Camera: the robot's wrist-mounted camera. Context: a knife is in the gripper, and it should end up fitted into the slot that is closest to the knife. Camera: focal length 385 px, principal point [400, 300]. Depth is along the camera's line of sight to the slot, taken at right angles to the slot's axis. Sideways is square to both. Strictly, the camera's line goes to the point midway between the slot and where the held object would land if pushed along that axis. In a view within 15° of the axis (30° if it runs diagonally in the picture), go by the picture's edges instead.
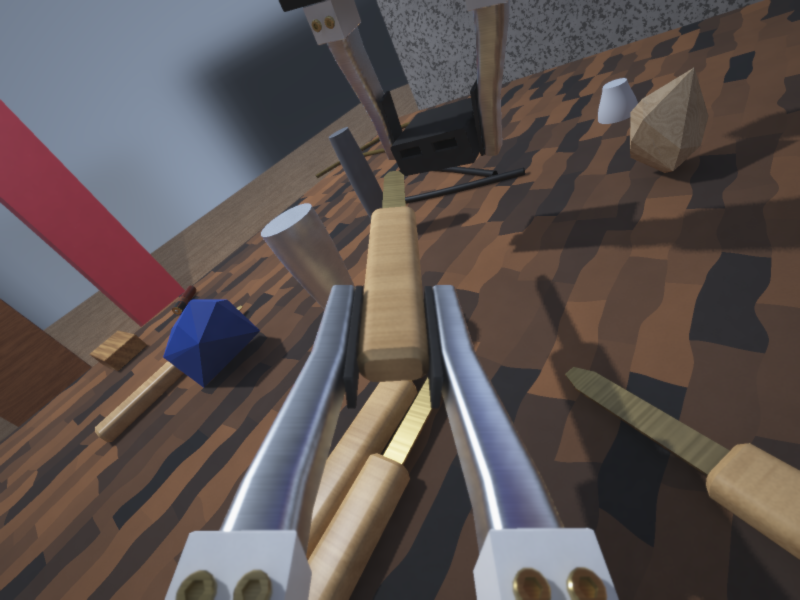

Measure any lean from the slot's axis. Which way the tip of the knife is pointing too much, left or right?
It points too much to the left.
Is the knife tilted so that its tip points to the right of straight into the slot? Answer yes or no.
no
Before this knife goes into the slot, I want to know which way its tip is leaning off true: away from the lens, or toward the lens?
Away from the lens
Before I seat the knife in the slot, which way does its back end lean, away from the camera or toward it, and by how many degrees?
Toward the camera, by 26 degrees.
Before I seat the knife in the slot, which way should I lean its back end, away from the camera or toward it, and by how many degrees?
Away from the camera, by 26 degrees.
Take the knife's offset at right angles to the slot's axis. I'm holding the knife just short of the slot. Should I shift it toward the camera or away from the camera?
I should shift it away from the camera.
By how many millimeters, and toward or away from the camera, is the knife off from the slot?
2.3 mm toward the camera.
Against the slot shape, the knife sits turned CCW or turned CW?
CW
